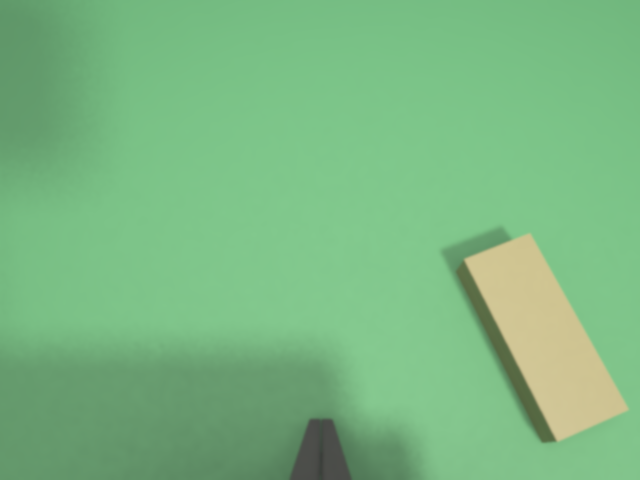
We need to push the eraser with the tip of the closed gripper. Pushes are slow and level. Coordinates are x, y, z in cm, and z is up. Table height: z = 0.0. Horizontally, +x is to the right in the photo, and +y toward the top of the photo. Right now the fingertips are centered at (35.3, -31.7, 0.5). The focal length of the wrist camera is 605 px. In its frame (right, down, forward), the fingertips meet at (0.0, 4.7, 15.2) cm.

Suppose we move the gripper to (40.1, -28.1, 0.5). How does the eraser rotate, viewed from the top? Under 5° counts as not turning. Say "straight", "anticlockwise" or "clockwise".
clockwise

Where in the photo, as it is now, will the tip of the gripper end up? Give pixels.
(497, 286)

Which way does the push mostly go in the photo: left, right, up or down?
right

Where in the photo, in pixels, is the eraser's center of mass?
(535, 335)

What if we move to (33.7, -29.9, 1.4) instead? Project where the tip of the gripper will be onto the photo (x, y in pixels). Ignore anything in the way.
(255, 348)
